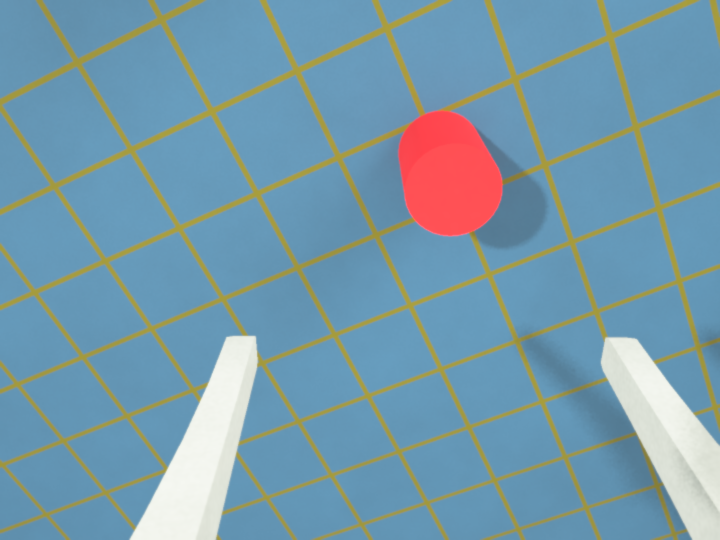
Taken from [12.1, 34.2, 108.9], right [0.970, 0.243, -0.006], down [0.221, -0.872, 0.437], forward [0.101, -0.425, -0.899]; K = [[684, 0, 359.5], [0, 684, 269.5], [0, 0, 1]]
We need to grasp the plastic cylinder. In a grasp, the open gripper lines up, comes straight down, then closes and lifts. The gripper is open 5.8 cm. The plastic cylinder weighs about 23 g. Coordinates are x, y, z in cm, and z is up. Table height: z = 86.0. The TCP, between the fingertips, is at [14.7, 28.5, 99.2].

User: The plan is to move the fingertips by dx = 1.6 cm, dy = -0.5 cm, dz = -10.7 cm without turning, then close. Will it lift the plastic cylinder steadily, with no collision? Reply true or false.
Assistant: true

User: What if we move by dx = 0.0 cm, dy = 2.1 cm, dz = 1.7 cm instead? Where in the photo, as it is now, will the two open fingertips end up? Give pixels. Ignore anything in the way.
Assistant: [266, 286] and [707, 288]

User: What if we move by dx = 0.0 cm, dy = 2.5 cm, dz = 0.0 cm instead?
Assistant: [286, 213] and [668, 214]

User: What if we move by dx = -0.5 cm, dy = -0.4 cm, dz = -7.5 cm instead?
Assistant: [276, 206] and [492, 207]
